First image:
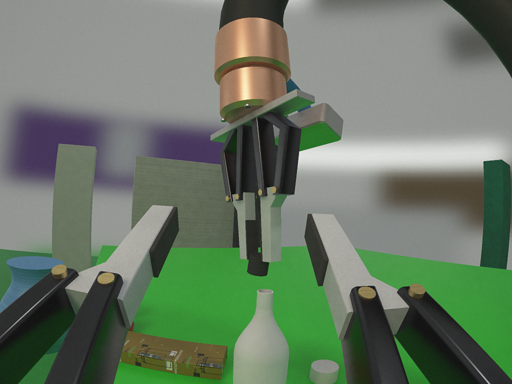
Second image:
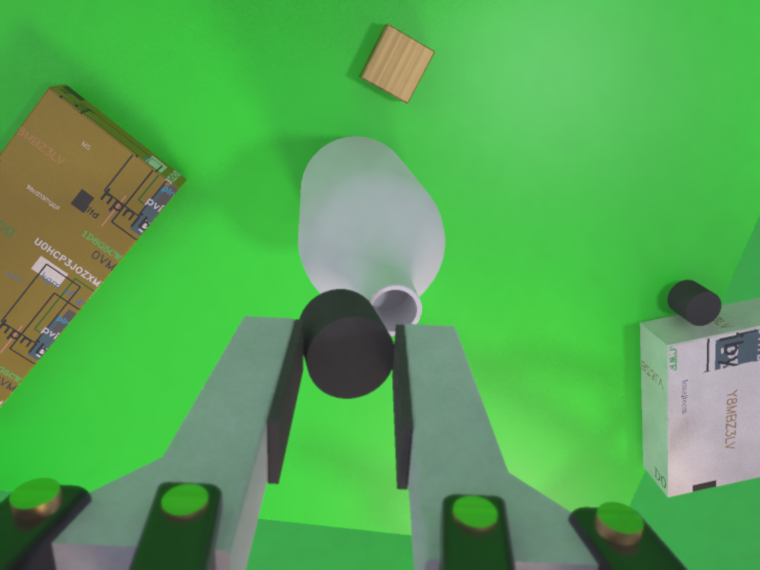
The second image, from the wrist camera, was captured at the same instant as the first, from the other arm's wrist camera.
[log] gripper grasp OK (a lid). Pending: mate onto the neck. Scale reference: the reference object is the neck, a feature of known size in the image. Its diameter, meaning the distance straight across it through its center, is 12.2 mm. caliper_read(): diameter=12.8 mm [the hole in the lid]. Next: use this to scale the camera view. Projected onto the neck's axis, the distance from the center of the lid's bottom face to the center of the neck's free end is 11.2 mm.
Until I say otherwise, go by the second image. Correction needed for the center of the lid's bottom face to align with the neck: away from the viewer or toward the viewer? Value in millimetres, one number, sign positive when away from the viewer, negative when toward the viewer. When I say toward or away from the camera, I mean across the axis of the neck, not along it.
4.5

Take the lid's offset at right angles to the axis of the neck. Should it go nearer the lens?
No

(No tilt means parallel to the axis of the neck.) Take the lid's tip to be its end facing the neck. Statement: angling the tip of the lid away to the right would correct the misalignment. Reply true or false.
true

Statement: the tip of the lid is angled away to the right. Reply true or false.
false

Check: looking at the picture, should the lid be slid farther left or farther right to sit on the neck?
Farther right

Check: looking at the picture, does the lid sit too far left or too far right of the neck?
Too far left
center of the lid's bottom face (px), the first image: (257, 273)
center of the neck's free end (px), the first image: (265, 291)
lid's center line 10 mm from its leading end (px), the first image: (259, 260)
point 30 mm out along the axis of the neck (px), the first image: (267, 251)
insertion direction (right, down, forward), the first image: [-0.05, 1.00, -0.06]
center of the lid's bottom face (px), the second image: (337, 326)
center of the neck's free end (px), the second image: (394, 310)
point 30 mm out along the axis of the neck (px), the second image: (416, 379)
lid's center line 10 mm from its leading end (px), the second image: (346, 347)
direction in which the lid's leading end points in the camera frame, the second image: [-0.22, -0.32, 0.92]
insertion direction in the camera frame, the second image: [-0.11, -0.35, 0.93]
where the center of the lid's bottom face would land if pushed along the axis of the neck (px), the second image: (335, 304)
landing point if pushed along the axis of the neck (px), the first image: (256, 286)

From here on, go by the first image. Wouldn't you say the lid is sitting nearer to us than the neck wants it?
No

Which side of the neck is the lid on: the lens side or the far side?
the far side
